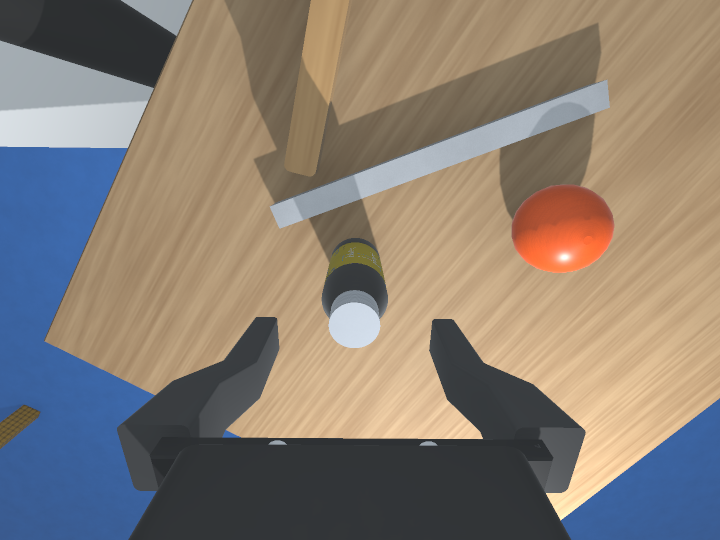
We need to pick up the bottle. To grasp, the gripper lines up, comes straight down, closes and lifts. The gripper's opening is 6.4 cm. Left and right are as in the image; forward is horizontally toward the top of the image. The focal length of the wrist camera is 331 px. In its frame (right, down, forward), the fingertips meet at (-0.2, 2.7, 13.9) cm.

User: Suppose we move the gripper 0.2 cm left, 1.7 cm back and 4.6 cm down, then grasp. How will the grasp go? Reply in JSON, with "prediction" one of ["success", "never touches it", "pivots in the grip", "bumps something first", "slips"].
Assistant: {"prediction": "success"}

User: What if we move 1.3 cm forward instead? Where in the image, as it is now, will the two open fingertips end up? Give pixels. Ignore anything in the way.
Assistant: (275, 305) and (432, 307)

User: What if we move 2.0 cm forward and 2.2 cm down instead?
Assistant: (285, 270) and (423, 272)

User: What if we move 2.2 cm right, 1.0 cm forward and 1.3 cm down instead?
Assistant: (332, 298) and (475, 300)

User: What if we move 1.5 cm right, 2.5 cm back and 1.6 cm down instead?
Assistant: (319, 361) and (449, 363)

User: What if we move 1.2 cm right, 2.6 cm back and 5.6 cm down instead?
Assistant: (322, 322) and (427, 323)

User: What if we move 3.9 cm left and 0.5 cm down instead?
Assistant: (190, 328) and (338, 330)

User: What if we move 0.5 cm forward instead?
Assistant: (277, 324) and (431, 326)

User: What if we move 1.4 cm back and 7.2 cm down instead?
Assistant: (305, 294) and (405, 295)
